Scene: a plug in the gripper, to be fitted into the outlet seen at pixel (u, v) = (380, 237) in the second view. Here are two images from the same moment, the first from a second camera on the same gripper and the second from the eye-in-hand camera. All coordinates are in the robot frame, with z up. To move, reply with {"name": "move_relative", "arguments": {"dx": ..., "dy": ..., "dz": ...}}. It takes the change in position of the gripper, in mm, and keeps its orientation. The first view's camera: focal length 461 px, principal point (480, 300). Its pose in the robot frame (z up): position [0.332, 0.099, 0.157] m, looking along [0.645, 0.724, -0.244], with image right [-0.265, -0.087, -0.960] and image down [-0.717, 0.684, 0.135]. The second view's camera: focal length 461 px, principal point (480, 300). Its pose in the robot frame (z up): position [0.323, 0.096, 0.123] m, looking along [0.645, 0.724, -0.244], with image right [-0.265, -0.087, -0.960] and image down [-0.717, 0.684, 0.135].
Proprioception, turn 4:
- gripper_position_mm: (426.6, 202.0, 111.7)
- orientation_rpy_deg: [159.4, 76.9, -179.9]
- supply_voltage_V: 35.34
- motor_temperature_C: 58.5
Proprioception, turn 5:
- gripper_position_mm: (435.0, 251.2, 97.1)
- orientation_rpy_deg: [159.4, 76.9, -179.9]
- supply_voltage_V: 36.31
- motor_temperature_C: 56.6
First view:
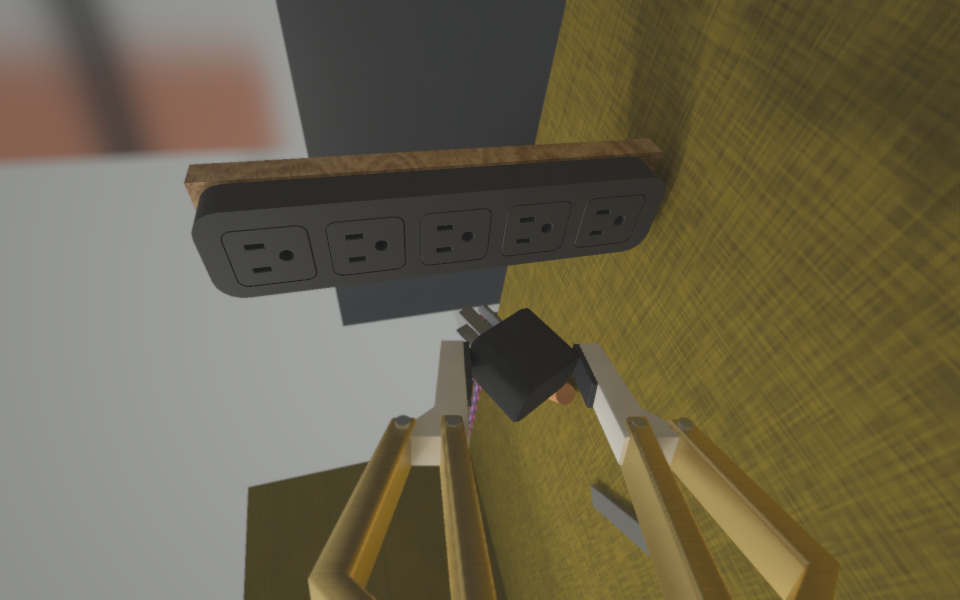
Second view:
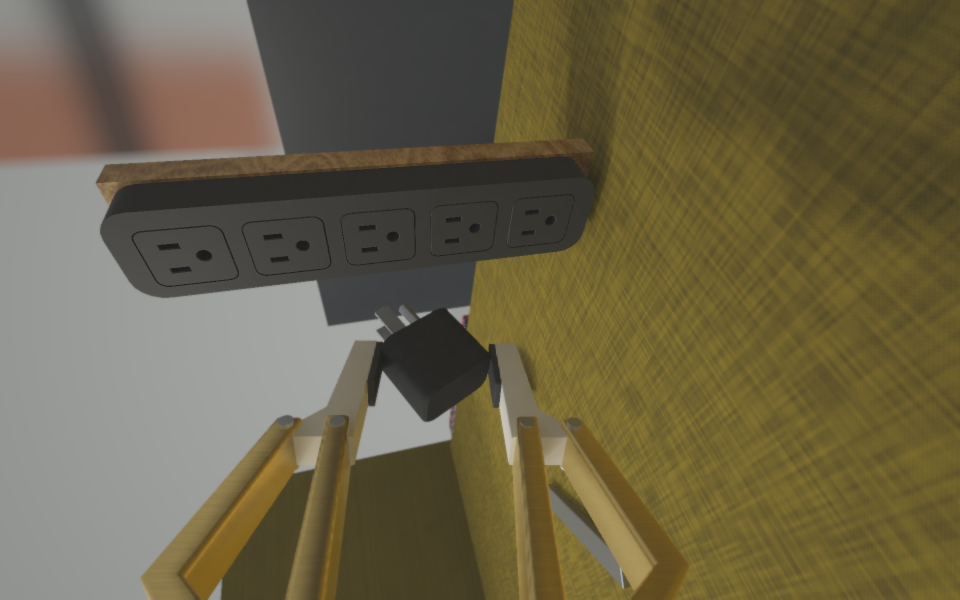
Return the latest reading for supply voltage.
36.31 V
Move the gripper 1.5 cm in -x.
{"name": "move_relative", "arguments": {"dx": -15.0, "dy": 0.0, "dz": 0.0}}
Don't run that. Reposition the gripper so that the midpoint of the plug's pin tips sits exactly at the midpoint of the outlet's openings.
{"name": "move_relative", "arguments": {"dx": 34.0, "dy": -14.5, "dz": -0.4}}
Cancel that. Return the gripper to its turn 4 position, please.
{"name": "move_relative", "arguments": {"dx": -8.4, "dy": -49.2, "dz": 14.6}}
